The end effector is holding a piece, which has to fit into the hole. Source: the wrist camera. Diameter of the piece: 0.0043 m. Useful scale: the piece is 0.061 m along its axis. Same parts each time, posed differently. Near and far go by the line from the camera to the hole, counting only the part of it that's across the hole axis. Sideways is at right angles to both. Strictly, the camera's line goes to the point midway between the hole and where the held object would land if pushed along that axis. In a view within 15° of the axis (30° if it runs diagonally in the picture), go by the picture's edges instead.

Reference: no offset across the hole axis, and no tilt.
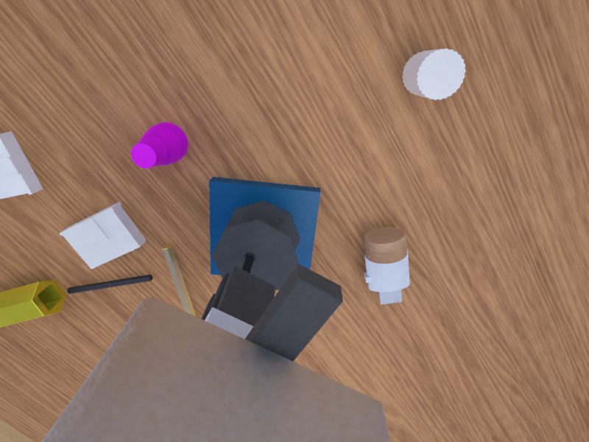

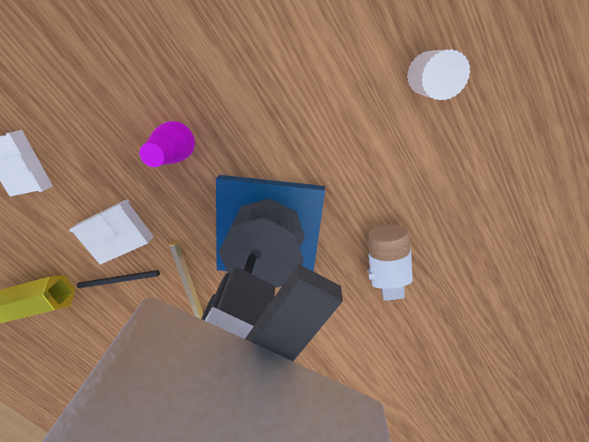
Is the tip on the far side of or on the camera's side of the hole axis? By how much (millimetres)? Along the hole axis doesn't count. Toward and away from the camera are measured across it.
Camera's side, 1 mm
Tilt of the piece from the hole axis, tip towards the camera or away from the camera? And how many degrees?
0°
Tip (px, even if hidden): [252, 256]
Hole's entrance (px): [256, 254]

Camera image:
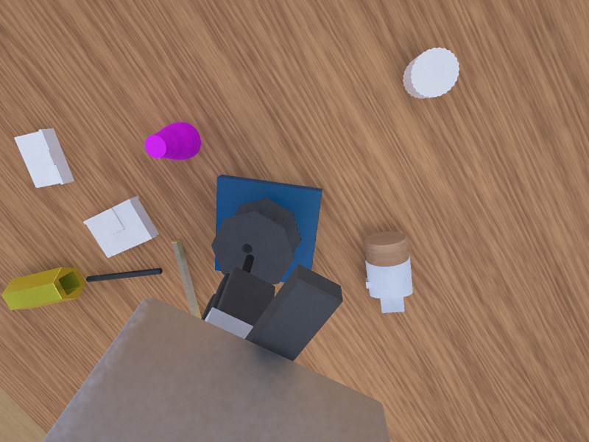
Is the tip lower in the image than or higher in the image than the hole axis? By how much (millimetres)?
Lower, 2 mm
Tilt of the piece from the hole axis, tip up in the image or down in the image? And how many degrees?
Up, 6°
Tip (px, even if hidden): [250, 257]
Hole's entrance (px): [247, 248]

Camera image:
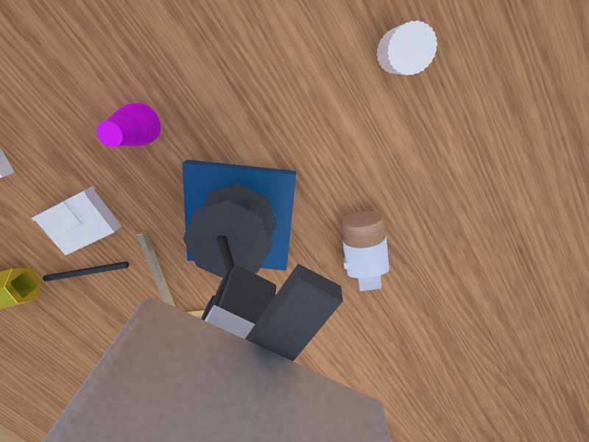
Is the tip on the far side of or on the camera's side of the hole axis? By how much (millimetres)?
Camera's side, 4 mm
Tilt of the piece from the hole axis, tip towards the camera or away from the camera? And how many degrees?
Towards, 10°
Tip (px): [222, 239]
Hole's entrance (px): [222, 240]

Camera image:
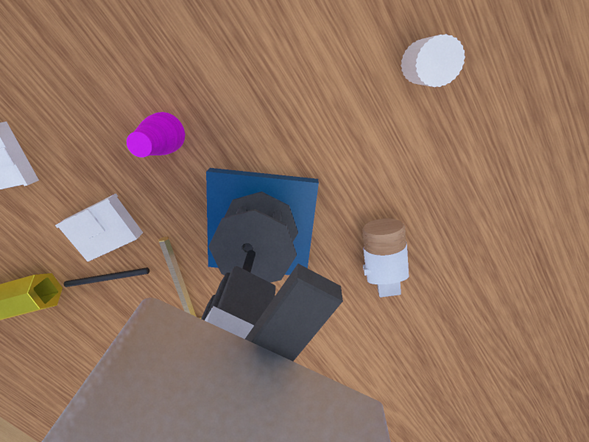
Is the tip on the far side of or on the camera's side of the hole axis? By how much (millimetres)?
Far side, 2 mm
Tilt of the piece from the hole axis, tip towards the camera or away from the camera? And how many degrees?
Towards, 4°
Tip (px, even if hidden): [251, 252]
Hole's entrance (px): [247, 248]
